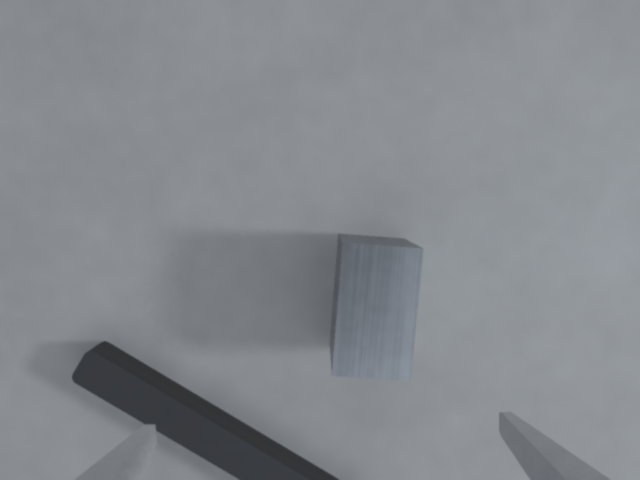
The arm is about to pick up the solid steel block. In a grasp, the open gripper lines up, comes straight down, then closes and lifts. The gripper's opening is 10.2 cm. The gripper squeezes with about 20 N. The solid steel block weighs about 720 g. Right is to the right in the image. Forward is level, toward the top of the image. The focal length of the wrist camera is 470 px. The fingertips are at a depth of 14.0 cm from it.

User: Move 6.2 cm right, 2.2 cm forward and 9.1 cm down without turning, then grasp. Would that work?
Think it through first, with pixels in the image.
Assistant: Open fingertips: [346, 294] and [556, 287]
Their height above the table: 1.9 cm
Way in: a finger hits the solid steel block at [349, 313].
Answer: No
